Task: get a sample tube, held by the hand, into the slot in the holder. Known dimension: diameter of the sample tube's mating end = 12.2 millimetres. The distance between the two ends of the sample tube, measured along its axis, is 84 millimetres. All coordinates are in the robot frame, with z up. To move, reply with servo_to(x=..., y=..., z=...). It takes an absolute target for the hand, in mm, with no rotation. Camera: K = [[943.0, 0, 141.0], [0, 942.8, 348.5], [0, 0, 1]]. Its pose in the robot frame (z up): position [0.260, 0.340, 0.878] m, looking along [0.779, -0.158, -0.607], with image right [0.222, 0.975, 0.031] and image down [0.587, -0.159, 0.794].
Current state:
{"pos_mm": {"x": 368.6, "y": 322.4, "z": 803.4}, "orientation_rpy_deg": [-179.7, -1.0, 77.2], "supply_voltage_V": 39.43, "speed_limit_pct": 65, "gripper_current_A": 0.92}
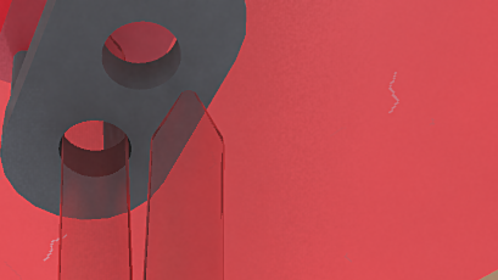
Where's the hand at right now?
{"x": 368.6, "y": 322.4, "z": 803.4}
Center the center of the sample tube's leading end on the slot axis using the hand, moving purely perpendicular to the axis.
servo_to(x=360.3, y=316.1, z=803.4)
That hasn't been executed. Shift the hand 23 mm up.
servo_to(x=368.6, y=322.4, z=826.4)
